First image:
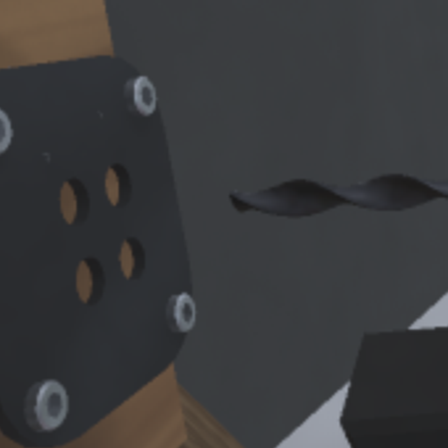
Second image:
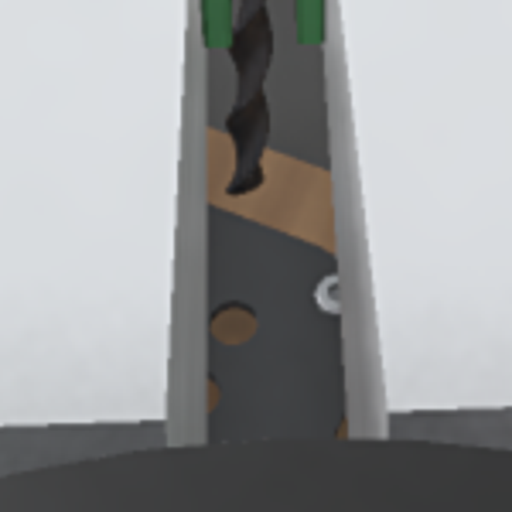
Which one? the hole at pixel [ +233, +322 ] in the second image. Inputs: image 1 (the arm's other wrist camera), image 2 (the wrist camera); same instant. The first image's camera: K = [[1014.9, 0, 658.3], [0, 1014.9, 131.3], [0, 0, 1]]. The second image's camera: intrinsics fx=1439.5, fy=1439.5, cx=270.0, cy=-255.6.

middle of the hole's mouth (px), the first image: (133, 259)
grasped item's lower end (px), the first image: (237, 201)
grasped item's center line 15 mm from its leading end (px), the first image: (355, 194)
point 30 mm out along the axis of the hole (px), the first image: (386, 231)
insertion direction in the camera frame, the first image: [-0.99, 0.11, 0.03]
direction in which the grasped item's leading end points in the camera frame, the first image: [-1.00, 0.06, 0.00]
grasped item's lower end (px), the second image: (245, 185)
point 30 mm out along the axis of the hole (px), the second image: (222, 134)
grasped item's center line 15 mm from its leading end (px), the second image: (248, 92)
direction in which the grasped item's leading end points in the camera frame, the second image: [-0.03, 0.82, 0.57]
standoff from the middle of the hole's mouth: 8.5 mm
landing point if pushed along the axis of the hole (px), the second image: (247, 233)
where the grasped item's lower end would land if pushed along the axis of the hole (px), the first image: (171, 208)
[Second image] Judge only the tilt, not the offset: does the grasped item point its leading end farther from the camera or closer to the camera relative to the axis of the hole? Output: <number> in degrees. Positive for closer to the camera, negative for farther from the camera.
-0.7
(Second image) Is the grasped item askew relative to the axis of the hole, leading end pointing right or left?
left
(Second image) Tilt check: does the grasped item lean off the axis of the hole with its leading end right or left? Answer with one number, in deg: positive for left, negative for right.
2.9
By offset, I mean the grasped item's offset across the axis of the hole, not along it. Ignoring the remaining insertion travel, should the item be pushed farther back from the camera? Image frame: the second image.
No.
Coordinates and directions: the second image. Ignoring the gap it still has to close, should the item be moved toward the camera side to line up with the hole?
Yes
